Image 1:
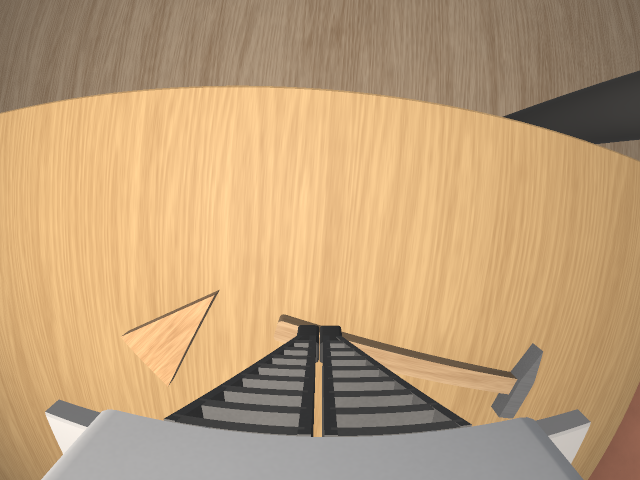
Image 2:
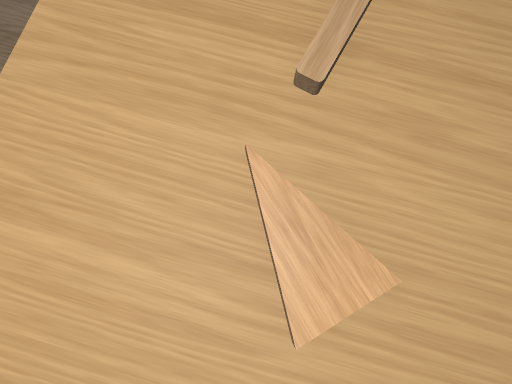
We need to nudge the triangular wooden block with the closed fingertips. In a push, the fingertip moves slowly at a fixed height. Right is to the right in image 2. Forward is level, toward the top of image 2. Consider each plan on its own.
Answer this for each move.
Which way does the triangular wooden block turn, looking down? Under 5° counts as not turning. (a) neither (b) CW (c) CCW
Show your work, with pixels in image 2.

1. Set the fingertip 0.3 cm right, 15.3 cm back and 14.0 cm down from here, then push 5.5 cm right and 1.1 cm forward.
Center of mass: [309, 253]
Path: [226, 258] to [326, 239]
Looking along the push, its line passes 0.6 cm left of the center of mass.
Pushing on the left turns it clockwise.
Answer: b

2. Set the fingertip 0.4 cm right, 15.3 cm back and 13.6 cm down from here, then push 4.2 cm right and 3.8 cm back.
Center of mass: [309, 253]
Path: [227, 259] to [308, 336]
Looking along the push, its line passes 3.2 cm right of the center of mass.
Pushing on the right turns it counterclockwise.
Answer: c

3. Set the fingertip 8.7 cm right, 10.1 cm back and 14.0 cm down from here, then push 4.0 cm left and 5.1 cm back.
Center of mass: [309, 253]
Path: [371, 168] to [307, 257]
Looking along the push, its line passes 0.1 cm left of the center of mass.
That leaves almost no lever to turn it.
Answer: a

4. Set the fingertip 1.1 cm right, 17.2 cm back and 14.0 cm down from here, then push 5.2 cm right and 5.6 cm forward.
Center of mass: [309, 253]
Path: [240, 295] to [331, 194]
Looking along the push, its line passes 1.2 cm left of the center of mass.
Pushing on the left turns it clockwise.
Answer: b

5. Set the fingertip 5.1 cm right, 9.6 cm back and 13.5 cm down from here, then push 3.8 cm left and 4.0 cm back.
Center of mass: [309, 253]
Path: [311, 157] to [244, 227]
Looking along the push, its line passes 3.5 cm right of the center of mass.
Pushing on the right turns it counterclockwise.
Answer: c

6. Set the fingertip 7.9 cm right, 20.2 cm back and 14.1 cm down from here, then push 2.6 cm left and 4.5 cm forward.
Center of mass: [309, 253]
Path: [371, 356] to [317, 267]
The line of the push goes through the center of mass.
That leaves almost no lever to turn it.
Answer: a
